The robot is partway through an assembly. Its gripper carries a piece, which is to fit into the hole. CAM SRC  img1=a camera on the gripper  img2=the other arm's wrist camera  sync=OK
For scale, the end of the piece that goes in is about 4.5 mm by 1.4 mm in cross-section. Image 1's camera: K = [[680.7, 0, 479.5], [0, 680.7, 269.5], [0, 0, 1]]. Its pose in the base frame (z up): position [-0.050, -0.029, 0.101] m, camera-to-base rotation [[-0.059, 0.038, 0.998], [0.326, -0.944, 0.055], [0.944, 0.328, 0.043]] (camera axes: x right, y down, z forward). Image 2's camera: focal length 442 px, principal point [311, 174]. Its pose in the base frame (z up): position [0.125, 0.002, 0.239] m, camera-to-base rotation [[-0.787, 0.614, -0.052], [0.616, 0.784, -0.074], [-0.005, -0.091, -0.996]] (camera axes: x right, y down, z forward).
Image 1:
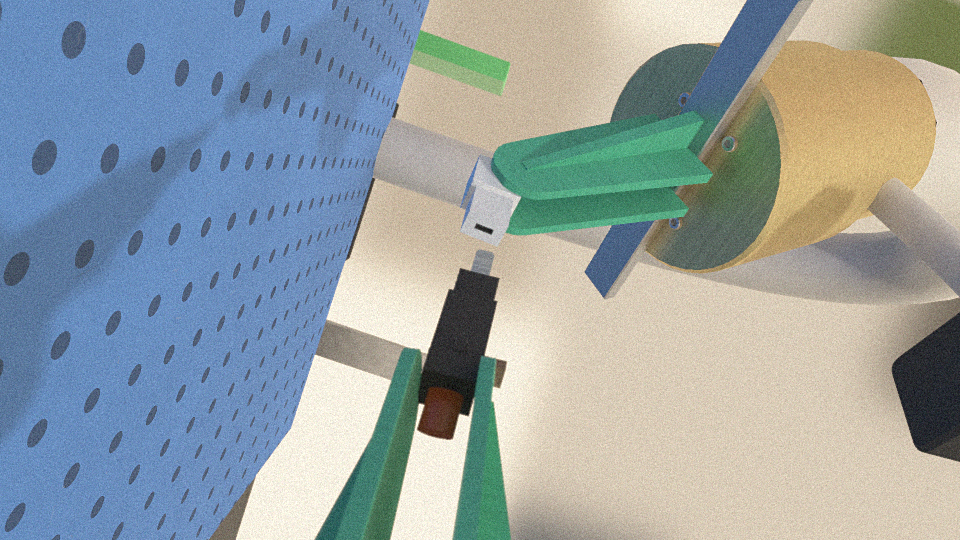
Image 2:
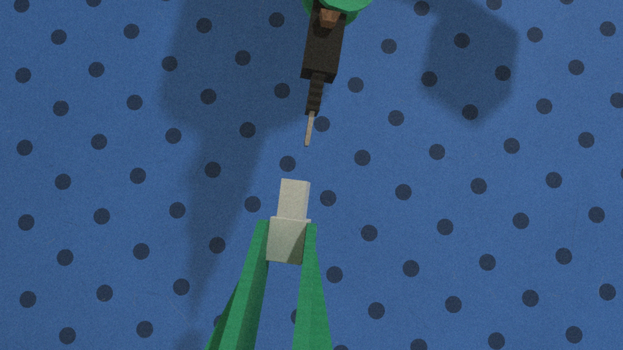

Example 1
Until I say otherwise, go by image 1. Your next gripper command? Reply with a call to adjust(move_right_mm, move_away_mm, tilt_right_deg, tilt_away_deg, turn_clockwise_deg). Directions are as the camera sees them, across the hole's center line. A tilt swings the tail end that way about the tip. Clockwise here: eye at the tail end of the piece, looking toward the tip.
adjust(-1.8, 1.4, 2, 2, 11)
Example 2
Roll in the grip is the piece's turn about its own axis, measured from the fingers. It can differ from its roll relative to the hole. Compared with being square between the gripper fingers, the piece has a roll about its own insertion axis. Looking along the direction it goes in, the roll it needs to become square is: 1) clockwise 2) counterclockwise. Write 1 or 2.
2
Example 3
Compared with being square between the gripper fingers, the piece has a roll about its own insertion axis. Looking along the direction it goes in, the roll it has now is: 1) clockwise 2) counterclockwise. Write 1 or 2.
1
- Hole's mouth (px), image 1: [483, 229]
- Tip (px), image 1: [485, 252]
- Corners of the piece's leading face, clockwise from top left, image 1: [479, 249], [492, 252], [491, 255], [479, 252]
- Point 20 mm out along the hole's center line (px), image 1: [471, 281]
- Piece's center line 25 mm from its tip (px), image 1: [466, 321]
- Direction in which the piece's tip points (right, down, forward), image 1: [0.17, -0.61, 0.77]
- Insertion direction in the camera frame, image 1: [0.14, -0.65, 0.74]
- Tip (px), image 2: [306, 146]
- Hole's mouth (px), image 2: [296, 180]
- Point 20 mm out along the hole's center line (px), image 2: [304, 115]
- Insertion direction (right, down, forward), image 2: [-0.12, 0.99, -0.04]
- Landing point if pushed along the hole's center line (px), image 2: [301, 180]
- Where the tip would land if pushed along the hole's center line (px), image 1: [491, 226]
